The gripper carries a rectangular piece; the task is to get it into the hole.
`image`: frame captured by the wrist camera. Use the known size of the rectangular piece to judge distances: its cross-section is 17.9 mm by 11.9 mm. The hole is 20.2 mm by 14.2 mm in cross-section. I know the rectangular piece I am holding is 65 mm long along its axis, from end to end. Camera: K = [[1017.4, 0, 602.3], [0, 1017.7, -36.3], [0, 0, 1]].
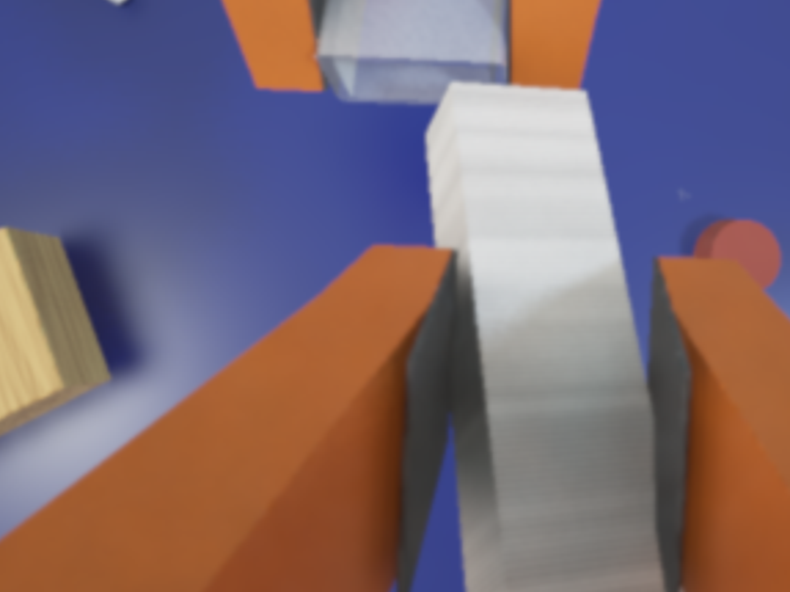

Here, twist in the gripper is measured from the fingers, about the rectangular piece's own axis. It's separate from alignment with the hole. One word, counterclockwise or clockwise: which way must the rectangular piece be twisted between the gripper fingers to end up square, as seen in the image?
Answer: counterclockwise
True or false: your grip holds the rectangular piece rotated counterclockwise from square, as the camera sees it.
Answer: False
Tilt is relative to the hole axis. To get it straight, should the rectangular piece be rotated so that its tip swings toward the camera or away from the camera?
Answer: Toward the camera
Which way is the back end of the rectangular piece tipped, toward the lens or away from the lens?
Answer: Toward the lens
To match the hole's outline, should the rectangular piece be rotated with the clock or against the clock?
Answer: against
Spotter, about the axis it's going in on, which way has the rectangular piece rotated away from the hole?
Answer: Clockwise
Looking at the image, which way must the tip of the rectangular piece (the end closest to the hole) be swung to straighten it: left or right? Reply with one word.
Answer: right
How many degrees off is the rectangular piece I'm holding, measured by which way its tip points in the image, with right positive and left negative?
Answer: -10°
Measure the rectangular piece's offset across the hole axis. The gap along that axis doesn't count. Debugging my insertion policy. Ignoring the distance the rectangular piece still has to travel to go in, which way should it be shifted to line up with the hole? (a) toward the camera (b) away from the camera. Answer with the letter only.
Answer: b
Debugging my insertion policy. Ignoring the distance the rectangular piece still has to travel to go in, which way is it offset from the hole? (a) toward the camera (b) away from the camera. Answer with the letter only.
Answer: a
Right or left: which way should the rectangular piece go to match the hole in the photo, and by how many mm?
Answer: Left, 12 mm
